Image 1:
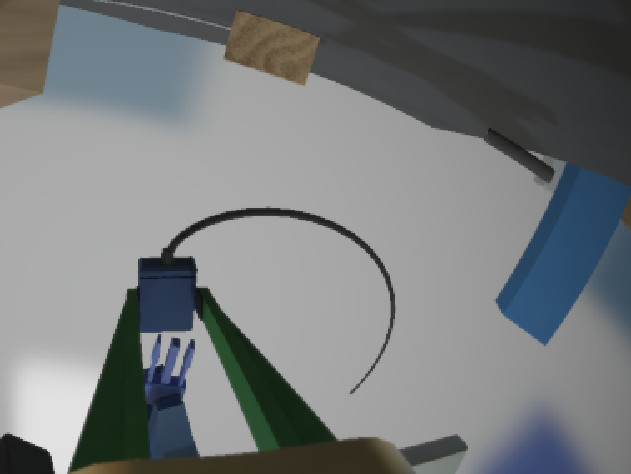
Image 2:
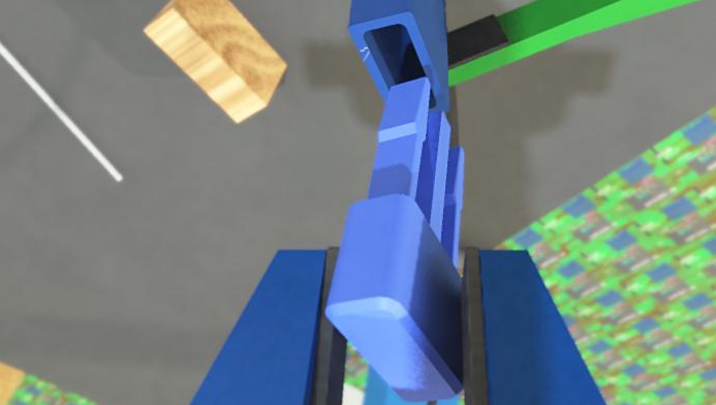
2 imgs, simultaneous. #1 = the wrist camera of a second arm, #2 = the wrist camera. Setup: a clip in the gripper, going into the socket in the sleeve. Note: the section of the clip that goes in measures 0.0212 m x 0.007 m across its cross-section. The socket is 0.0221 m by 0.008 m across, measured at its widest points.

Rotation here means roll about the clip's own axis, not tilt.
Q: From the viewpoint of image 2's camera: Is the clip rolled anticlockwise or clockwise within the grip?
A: anticlockwise
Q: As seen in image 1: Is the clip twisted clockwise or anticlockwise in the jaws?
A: clockwise
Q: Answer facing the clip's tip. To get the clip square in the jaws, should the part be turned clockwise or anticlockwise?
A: anticlockwise
